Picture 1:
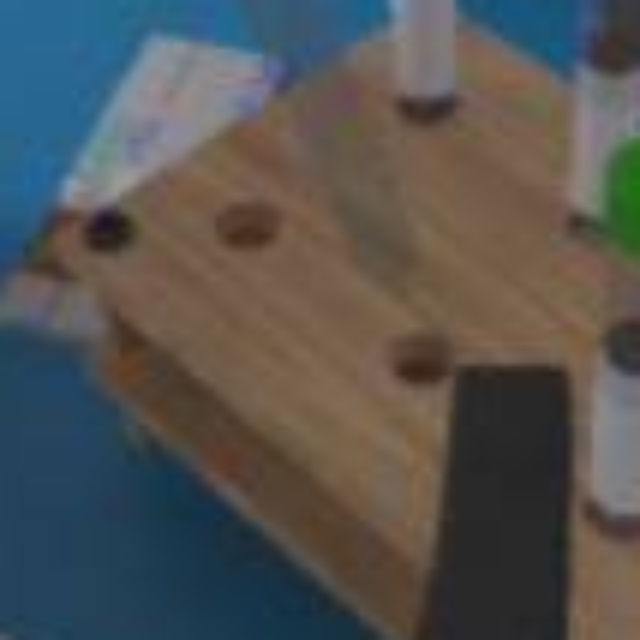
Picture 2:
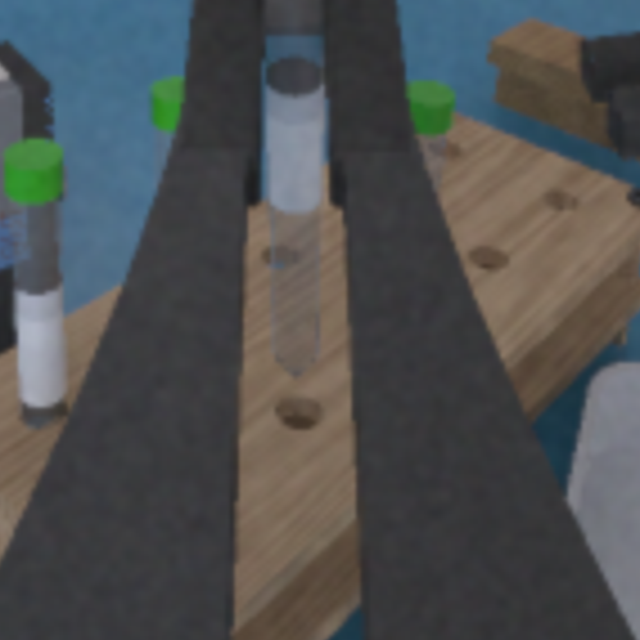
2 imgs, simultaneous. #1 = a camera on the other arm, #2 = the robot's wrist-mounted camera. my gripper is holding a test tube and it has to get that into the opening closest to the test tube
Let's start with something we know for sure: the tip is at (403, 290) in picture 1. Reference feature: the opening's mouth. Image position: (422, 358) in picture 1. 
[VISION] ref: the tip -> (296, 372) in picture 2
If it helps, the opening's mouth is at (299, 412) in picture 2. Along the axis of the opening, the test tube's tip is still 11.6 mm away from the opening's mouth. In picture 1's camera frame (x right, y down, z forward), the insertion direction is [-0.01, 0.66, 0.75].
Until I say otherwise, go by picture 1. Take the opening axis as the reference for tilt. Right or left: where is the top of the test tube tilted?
left

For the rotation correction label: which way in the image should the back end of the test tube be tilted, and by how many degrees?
Right, 16°

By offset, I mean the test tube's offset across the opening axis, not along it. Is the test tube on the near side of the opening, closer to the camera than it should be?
No

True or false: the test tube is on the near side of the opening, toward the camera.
False

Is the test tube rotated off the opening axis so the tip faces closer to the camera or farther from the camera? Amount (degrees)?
Closer, 5 degrees

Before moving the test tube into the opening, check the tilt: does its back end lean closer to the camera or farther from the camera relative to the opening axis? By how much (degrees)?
Farther, 5 degrees

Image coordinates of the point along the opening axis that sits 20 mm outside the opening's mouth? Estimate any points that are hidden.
(419, 251)

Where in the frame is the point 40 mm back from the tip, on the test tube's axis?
(293, 34)

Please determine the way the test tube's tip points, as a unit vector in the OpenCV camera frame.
[0.26, 0.69, 0.67]

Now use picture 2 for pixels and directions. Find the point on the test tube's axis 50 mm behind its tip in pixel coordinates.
(295, 193)

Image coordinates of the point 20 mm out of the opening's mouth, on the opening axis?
(305, 327)

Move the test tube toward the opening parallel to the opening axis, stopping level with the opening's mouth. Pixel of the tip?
(293, 420)

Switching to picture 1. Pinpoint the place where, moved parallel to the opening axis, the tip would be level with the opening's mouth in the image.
(406, 350)

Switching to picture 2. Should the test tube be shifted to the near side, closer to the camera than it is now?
No

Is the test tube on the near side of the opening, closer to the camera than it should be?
Yes
